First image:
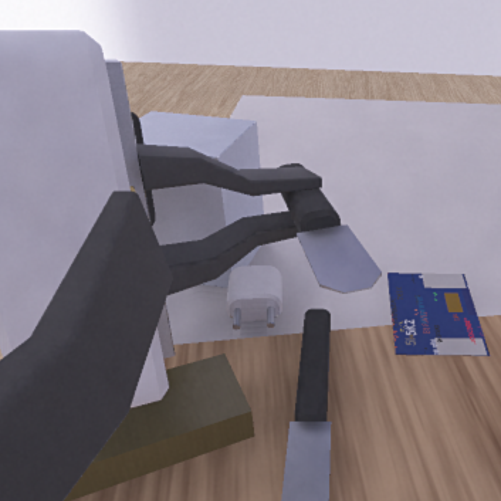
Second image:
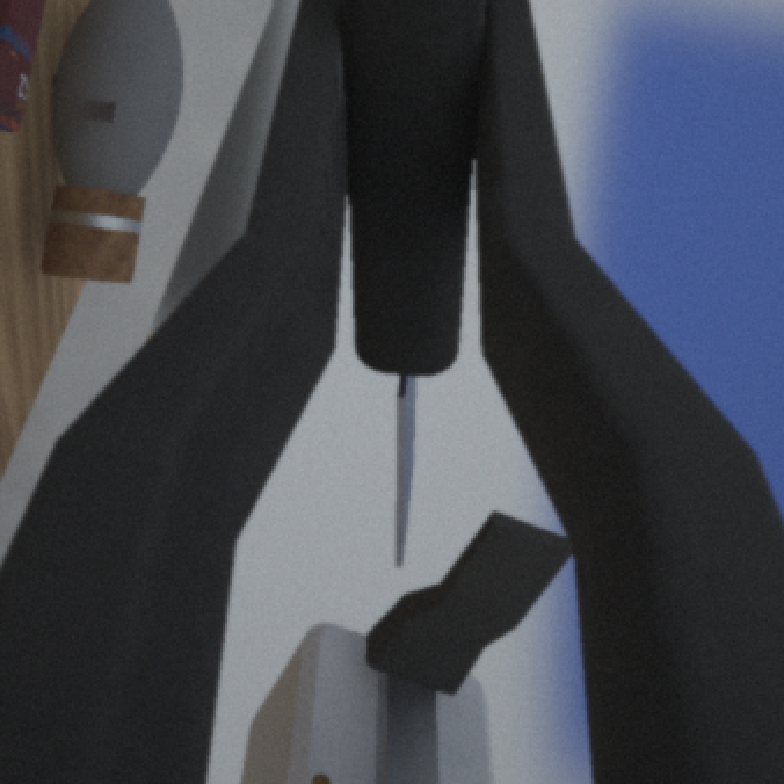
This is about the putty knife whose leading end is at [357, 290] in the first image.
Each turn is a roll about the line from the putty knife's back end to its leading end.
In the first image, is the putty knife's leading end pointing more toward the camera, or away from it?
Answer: Toward

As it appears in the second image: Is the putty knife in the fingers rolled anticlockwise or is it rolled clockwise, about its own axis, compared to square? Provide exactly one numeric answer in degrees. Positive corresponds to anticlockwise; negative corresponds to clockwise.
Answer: -5

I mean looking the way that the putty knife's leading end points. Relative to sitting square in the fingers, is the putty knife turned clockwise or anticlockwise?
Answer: Clockwise
